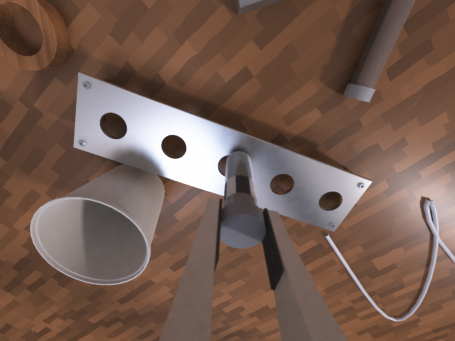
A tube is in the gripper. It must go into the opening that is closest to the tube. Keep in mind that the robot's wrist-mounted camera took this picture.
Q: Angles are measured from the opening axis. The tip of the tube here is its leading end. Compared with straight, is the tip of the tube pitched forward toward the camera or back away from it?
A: The tip is pitched forward toward the camera.

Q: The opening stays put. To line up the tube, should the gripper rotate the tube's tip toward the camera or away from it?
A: Rotate the tip 5° away from the camera.

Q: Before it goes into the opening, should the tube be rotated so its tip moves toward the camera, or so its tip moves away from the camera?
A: It should be rotated so its tip moves away from the camera.

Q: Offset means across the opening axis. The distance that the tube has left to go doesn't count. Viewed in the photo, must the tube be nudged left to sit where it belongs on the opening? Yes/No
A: Yes

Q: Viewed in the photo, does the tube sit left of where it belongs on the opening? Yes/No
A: No

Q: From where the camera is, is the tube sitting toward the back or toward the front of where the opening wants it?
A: front

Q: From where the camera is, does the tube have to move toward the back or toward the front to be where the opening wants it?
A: back

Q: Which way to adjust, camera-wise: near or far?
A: Far.
